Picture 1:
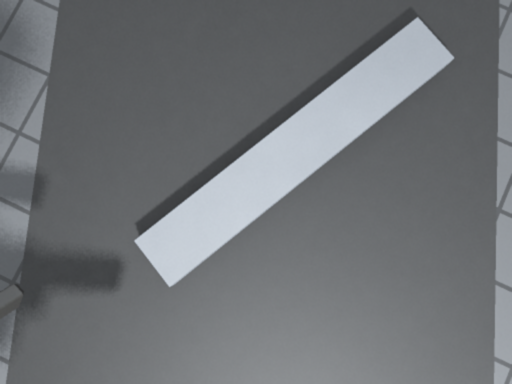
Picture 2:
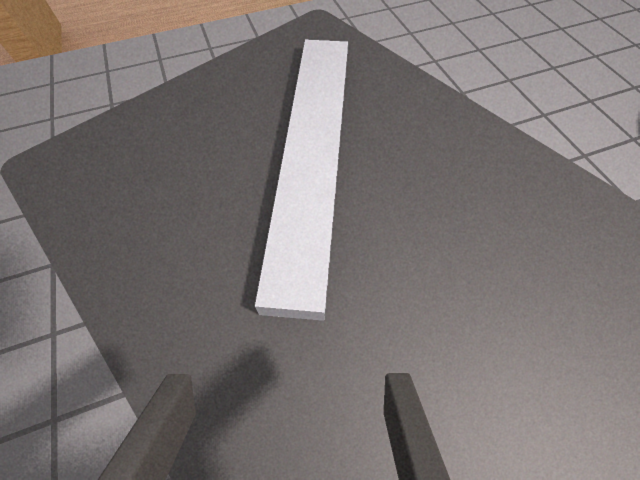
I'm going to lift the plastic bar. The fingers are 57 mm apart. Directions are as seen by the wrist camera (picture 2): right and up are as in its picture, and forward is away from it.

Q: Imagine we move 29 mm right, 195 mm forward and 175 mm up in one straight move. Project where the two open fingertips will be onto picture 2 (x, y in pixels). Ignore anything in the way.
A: (310, 89) and (376, 89)

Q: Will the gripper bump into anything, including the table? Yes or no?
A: Yes
